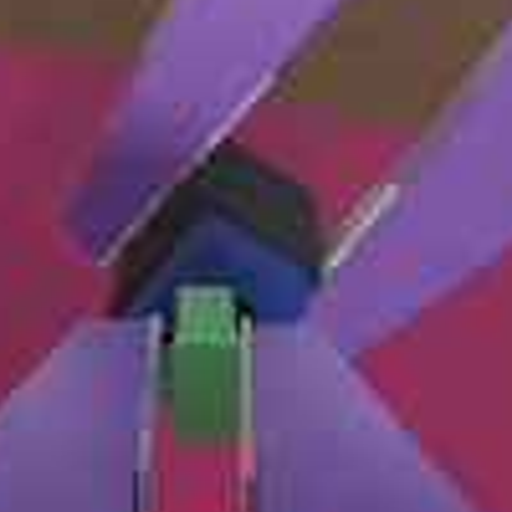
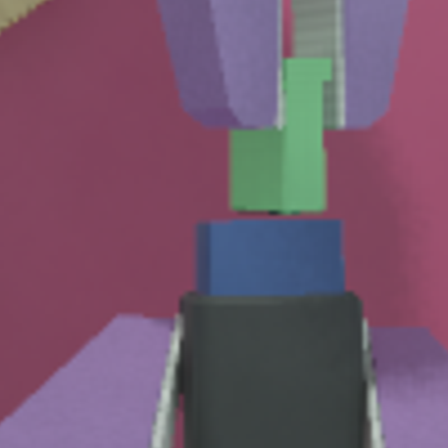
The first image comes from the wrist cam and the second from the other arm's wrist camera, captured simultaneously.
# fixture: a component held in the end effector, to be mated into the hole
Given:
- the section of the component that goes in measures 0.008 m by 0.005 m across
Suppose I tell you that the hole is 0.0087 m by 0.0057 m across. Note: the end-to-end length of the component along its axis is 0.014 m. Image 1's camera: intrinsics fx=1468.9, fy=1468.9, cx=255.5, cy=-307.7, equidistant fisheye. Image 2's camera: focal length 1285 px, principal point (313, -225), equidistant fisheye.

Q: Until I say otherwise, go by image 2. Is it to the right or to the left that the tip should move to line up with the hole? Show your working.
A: Tip at (277, 211), hole at (264, 221)
Gap along the axis ≈ 0.9 mm
Pushed straight in, it lands at (278, 221)
Its miss has a component of 13.3 px to the right
Scale that way ≈ 10.79 px/mm
Offset = 13.3 / 10.79 = 1.2 mm
Answer: left
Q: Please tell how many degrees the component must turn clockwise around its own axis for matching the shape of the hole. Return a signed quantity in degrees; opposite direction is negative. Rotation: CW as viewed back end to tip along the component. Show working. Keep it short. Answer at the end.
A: Across its tip, its midline runs from (257, 213) to (297, 210)
Matched to the hole, that would run from (251, 212) to (304, 211)
So it's rolled about 33° anticlockwise
Answer: 33
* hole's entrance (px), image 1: (210, 330)
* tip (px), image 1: (204, 323)
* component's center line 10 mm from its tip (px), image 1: (205, 371)
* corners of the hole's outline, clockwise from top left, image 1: (212, 281), (263, 313), (209, 377), (158, 347)
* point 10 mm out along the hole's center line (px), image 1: (205, 385)
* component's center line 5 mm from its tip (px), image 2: (276, 158)
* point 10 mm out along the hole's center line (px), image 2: (262, 116)
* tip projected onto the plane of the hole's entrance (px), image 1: (204, 319)
